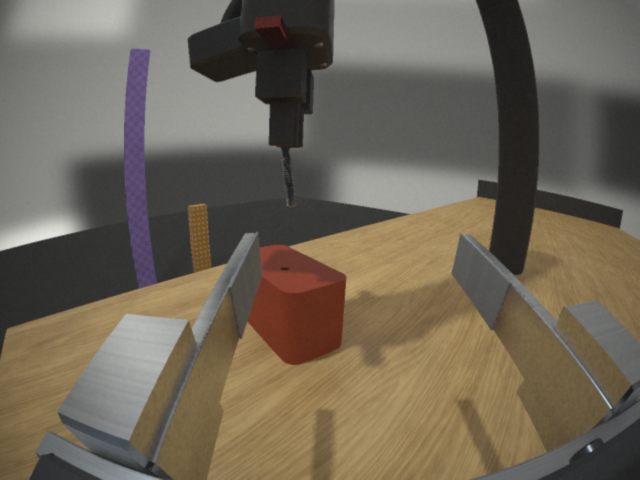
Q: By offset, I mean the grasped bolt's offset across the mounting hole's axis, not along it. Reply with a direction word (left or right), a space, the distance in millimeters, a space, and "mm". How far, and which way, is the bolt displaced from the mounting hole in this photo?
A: right 4 mm
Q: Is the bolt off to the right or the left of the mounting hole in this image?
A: The right
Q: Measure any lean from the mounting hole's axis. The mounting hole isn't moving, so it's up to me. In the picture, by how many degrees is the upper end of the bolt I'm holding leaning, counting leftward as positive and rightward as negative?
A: 7°
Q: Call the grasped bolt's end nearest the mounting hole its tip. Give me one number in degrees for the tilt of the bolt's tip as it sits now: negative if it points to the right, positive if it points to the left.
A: -7°
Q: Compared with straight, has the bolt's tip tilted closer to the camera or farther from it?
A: Farther from the camera.
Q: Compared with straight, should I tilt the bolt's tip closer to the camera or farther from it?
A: Closer to the camera.
